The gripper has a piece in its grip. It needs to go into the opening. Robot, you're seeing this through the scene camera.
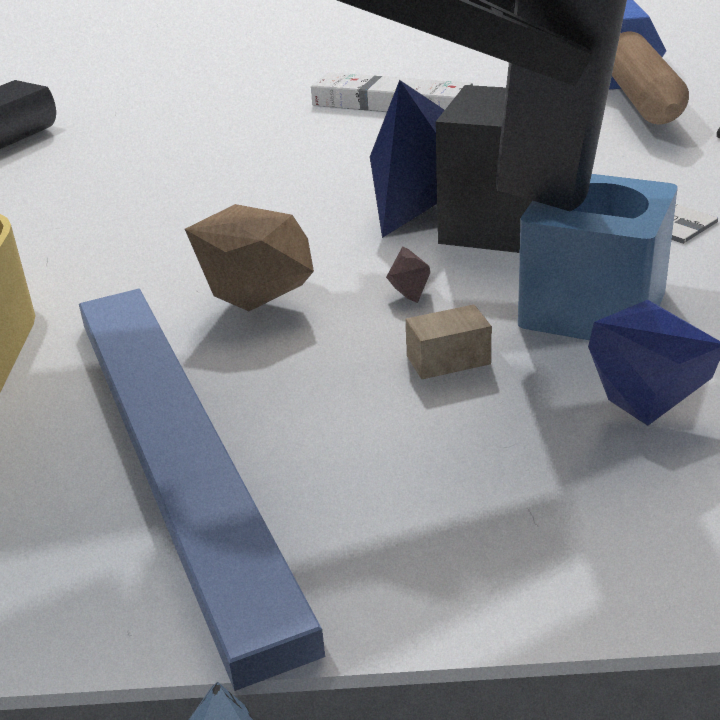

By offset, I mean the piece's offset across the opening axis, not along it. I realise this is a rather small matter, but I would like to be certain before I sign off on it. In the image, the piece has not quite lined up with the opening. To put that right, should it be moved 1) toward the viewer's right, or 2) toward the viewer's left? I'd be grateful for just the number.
1
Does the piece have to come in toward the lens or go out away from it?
in
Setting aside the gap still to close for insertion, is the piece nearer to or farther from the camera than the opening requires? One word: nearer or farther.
farther
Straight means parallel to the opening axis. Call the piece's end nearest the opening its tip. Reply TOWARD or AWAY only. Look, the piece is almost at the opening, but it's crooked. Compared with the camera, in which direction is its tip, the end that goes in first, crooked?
AWAY
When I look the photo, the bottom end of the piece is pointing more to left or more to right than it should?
left
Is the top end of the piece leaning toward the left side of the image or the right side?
Right side
